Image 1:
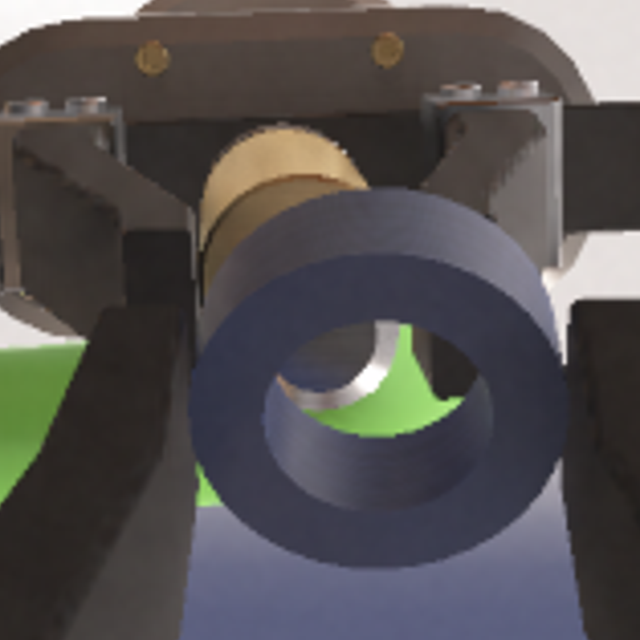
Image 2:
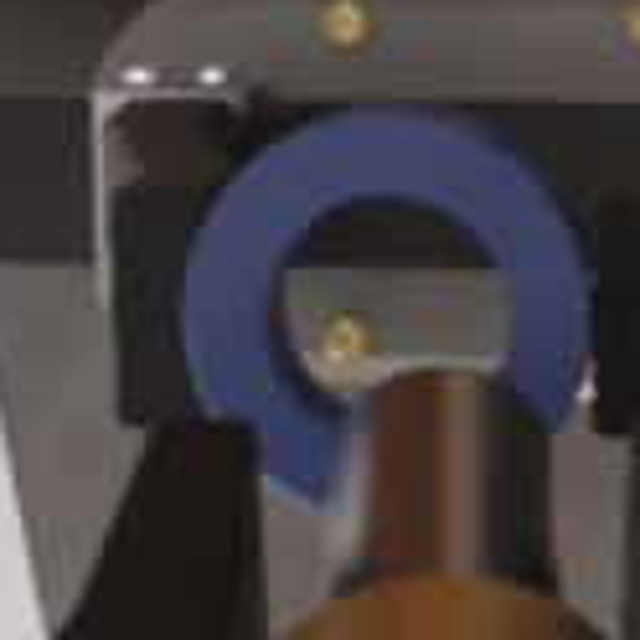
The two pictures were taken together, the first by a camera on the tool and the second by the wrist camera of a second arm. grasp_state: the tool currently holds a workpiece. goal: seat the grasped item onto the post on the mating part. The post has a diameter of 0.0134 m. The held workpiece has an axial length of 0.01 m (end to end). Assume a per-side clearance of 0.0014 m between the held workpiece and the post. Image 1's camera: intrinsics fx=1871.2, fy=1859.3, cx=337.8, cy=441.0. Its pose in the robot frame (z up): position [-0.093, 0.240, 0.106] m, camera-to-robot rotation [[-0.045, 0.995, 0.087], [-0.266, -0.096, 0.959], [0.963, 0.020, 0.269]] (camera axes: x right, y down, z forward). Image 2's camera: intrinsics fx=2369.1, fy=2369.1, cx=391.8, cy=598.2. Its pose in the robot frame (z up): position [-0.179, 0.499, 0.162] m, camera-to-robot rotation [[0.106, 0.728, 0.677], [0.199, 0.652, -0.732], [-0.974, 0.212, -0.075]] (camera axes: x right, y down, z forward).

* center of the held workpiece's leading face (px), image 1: (377, 346)
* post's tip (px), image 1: (319, 337)
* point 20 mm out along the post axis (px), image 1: (334, 388)
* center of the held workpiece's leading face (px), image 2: (386, 320)
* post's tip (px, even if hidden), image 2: (443, 446)
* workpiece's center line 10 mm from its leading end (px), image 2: (400, 301)
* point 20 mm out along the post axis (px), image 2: (442, 296)
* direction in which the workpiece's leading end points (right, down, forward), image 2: [-0.10, 0.24, -0.96]
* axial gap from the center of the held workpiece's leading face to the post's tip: 13.4 mm
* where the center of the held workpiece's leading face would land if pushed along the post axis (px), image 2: (382, 423)
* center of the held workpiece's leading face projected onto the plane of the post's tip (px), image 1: (363, 315)
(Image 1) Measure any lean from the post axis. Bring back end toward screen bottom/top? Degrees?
Toward screen top, 20°
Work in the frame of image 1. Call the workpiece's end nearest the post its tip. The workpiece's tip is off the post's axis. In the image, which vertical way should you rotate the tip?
Down
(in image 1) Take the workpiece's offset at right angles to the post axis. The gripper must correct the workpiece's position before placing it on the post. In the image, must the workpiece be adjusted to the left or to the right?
To the left
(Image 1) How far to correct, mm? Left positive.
3.6 mm
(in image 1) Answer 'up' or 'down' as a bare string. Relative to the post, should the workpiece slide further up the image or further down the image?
down
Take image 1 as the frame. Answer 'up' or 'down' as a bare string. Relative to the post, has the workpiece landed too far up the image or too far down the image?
up
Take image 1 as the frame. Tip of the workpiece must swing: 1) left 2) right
1
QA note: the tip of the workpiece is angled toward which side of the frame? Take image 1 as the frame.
Right
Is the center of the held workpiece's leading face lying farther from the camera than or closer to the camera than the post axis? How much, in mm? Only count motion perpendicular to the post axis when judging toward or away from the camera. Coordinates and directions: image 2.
closer, 1.5 mm
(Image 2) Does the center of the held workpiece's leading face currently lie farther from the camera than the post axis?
no
